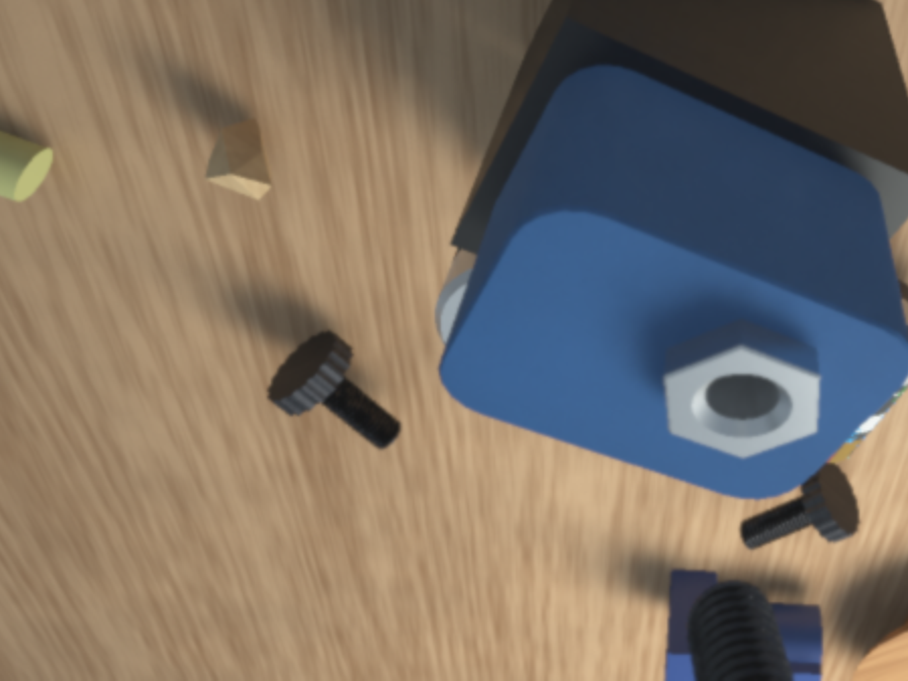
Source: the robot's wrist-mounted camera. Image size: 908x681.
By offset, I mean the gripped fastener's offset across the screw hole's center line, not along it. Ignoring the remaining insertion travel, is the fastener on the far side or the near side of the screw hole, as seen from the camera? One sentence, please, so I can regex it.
It is on the far side.
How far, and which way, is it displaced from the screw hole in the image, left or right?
2 mm left
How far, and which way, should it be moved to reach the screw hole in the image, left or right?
2 mm right
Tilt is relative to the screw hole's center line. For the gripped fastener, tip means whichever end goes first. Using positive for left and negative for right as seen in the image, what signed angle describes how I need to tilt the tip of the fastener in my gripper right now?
-10°
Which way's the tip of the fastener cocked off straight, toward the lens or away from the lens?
Away
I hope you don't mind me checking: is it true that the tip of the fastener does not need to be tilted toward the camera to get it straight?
No
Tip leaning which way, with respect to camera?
Away from the camera.
